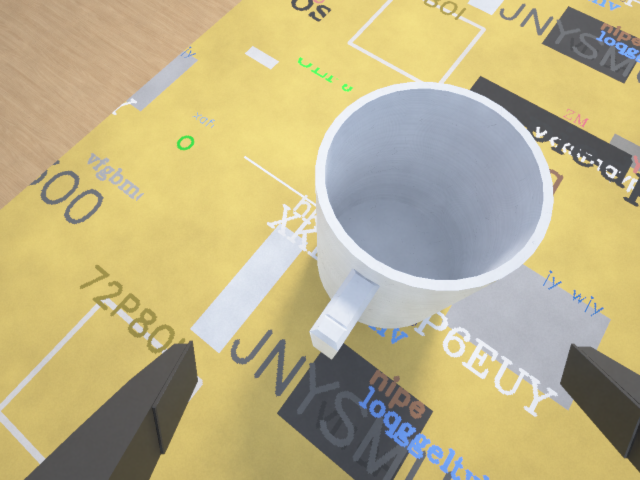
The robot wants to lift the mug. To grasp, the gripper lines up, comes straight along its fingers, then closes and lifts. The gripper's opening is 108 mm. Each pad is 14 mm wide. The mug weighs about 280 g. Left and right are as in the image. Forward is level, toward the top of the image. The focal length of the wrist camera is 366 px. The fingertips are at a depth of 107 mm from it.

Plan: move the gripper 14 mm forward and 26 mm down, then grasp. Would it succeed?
Yes.

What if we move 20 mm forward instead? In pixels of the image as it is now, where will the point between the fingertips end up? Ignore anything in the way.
(376, 294)

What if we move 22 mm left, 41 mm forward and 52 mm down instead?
(311, 273)
